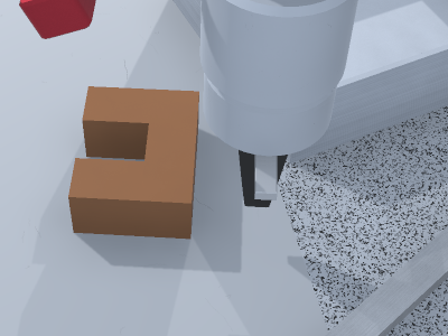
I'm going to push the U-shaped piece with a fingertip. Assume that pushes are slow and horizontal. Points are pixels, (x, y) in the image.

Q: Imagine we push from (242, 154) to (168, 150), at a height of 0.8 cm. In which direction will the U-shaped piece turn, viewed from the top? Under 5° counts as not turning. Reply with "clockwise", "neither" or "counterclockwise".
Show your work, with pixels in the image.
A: In the image, it goes mostly left.
The center of mass is at (143, 160). Projected to the push's height, it's at (144, 170).
The push's line passes above the center of mass.
Pushing left, above the center of mass, turns it counterclockwise.
Answer: counterclockwise
